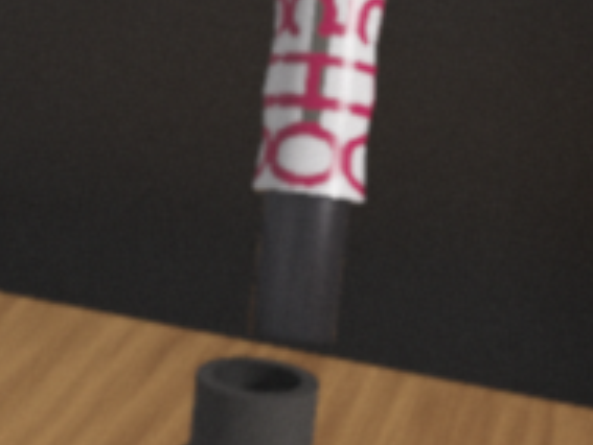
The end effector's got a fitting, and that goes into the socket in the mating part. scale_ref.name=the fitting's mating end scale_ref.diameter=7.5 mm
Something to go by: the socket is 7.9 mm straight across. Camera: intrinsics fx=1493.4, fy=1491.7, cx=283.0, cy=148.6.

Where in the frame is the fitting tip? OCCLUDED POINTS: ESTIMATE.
(290,338)
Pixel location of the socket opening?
(257,377)
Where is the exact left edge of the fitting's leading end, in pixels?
(247,333)
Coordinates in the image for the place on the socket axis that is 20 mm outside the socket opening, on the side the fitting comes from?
(281,152)
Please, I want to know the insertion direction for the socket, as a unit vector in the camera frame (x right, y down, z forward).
[-0.10, 0.98, 0.18]
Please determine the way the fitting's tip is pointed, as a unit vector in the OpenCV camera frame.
[-0.12, 0.99, -0.09]
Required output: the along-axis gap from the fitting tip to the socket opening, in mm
3.5
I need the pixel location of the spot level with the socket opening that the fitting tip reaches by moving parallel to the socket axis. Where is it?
(286,377)
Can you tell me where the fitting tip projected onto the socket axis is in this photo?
(261,338)
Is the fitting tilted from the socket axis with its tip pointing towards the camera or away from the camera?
Towards
